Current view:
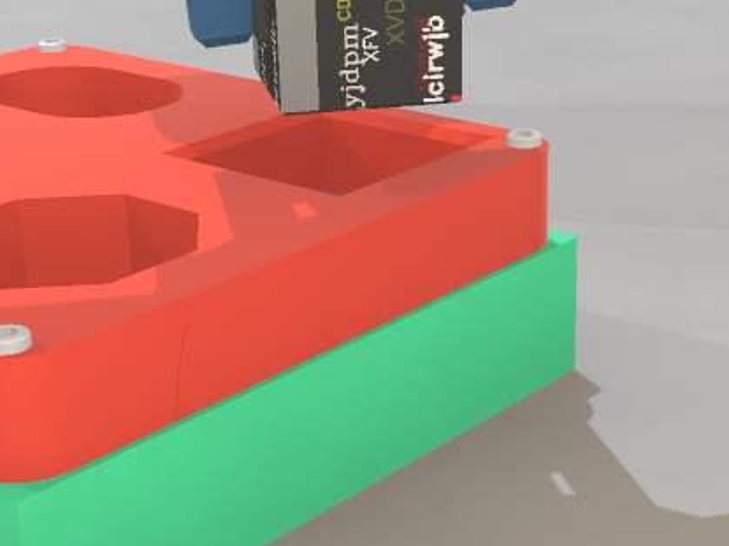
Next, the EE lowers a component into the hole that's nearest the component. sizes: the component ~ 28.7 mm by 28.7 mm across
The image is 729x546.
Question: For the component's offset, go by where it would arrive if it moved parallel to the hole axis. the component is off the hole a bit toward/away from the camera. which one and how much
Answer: toward, 4.2 mm
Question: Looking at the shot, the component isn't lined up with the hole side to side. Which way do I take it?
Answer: Left
